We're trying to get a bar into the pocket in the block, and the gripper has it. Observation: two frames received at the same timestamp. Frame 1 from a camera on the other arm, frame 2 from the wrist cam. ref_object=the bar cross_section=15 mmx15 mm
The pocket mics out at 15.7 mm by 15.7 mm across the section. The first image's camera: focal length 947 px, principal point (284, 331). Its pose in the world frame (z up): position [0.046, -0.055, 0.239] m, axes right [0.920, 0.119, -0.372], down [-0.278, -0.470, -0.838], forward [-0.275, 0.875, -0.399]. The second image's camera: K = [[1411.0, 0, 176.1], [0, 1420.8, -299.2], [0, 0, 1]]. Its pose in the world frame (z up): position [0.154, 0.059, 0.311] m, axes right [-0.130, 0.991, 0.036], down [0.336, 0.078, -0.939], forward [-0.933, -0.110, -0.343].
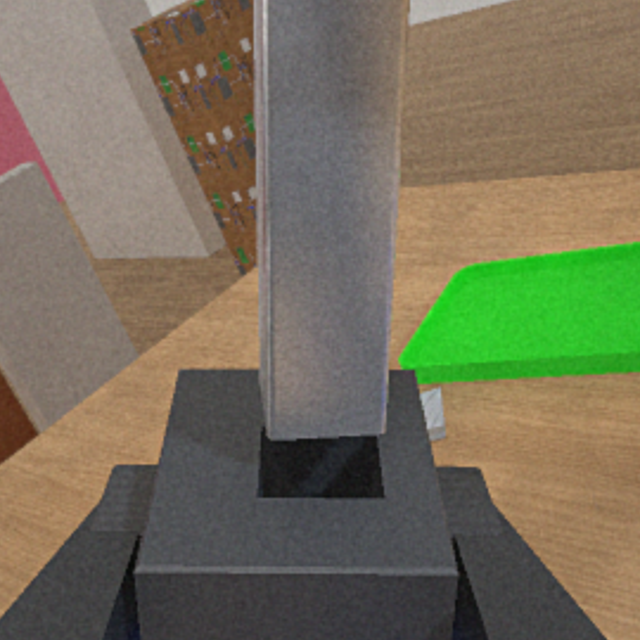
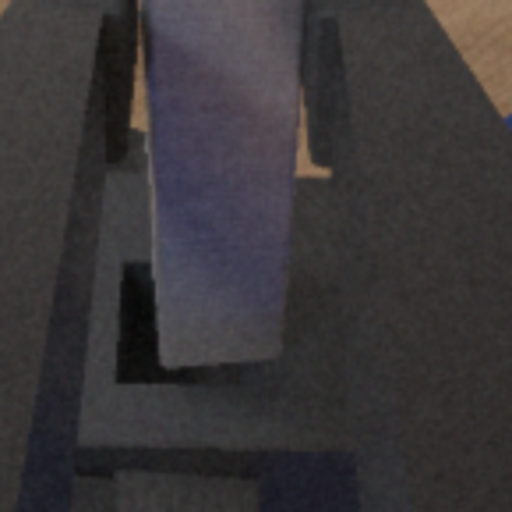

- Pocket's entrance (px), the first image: (319, 460)
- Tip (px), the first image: (320, 404)
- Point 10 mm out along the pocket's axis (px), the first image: (321, 395)
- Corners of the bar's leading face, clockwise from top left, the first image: (259, 378), (366, 373), (386, 434), (267, 440)
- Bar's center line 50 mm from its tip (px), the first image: (327, 9)
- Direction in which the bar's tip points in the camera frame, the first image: [0.00, 0.88, 0.47]
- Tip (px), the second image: (215, 302)
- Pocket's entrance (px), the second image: (179, 321)
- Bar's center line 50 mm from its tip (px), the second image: (217, 74)
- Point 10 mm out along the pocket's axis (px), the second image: (178, 284)
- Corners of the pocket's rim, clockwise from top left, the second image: (122, 261), (240, 264), (240, 386), (114, 383)
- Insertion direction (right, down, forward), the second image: [0.02, 0.75, 0.67]
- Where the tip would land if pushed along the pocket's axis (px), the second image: (215, 322)
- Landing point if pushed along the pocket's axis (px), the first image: (319, 439)
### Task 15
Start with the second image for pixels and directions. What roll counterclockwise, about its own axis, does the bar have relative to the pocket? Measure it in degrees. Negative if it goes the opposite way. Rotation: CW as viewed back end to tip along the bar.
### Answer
6
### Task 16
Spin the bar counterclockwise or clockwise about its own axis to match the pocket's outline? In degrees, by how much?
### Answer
Clockwise, 6°
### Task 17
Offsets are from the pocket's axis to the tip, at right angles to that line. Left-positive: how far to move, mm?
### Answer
4.7 mm
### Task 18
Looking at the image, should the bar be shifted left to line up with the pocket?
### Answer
Yes
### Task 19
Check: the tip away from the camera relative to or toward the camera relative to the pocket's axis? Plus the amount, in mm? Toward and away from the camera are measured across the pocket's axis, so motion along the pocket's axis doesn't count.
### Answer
Toward, 0.2 mm
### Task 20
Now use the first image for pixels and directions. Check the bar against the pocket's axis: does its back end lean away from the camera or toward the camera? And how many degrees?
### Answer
0°
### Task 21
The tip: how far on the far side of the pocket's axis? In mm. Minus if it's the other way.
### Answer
4.7
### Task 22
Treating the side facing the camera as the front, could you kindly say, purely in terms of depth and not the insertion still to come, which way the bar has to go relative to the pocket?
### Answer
Toward the front
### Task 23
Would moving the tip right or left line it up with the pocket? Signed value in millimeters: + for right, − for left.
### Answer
0.1
